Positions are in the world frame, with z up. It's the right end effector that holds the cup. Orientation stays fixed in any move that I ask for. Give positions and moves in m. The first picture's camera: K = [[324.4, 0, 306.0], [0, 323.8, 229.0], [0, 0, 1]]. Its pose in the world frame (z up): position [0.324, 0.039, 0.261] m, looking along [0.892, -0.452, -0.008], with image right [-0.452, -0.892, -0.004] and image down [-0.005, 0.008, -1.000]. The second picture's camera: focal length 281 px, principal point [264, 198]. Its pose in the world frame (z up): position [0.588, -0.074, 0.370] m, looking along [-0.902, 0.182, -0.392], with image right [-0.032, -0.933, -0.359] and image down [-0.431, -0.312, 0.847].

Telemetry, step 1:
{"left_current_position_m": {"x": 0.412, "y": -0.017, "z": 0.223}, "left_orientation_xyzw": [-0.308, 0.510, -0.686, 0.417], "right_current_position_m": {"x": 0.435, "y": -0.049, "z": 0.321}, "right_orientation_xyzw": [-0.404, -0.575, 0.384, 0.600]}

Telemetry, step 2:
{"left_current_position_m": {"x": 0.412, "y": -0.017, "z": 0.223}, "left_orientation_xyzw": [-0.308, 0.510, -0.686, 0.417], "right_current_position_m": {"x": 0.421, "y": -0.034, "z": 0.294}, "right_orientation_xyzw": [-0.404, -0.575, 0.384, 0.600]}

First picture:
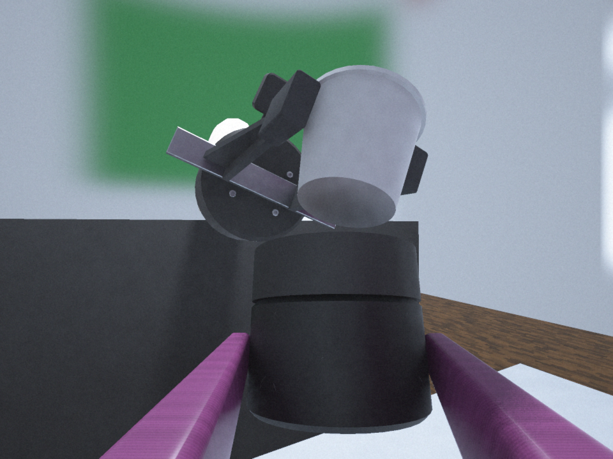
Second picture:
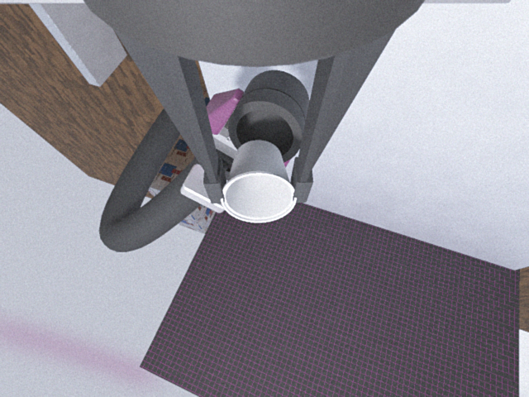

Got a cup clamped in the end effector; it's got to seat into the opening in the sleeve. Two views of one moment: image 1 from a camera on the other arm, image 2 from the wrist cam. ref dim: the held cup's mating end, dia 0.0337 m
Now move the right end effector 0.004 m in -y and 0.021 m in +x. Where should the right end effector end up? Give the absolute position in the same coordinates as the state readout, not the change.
{"x": 0.442, "y": -0.038, "z": 0.294}
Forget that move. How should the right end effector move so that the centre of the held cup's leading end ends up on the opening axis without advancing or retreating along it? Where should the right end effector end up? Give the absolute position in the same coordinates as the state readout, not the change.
{"x": 0.430, "y": -0.035, "z": 0.291}
